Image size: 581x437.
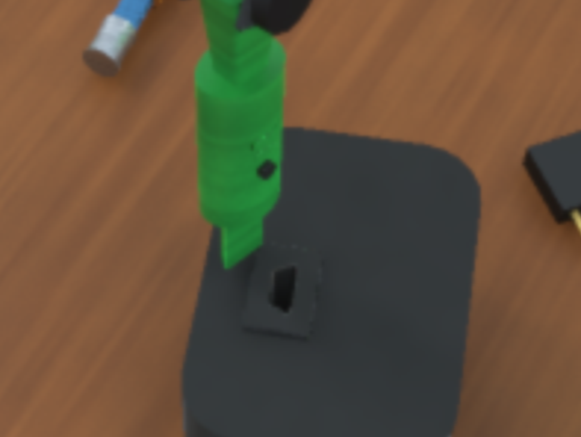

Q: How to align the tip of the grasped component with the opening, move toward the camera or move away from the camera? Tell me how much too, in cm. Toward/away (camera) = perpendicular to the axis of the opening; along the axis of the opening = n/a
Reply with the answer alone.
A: toward, 0.70 cm
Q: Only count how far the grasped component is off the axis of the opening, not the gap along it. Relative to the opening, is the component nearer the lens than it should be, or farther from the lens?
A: Farther
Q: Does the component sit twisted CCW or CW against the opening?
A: It sits twisted 38° CW.
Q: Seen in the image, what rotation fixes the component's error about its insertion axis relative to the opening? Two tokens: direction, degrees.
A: anticlockwise 38
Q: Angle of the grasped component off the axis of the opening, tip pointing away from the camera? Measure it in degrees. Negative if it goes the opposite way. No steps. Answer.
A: -4
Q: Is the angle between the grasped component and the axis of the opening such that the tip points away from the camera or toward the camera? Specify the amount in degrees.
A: toward, 4°
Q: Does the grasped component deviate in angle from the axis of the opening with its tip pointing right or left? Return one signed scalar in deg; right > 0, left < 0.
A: 0
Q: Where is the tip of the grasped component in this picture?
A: (238, 252)
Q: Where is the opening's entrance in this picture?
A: (282, 287)
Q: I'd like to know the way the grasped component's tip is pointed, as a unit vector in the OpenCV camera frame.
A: [0.03, 0.52, 0.85]
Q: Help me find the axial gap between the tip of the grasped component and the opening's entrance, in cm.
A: 0.07 cm
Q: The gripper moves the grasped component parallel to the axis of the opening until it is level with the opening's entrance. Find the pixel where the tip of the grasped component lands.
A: (238, 254)
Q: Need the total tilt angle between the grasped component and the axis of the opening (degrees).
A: 4°
